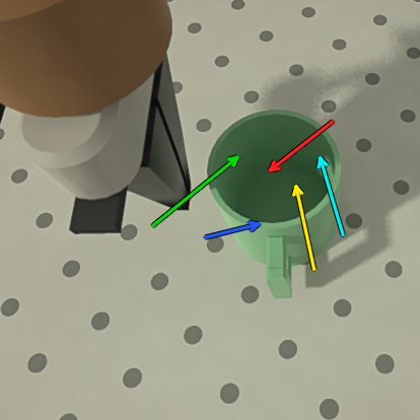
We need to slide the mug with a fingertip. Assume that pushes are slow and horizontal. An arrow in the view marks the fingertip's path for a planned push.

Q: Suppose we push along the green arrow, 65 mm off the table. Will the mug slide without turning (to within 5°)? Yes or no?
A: No
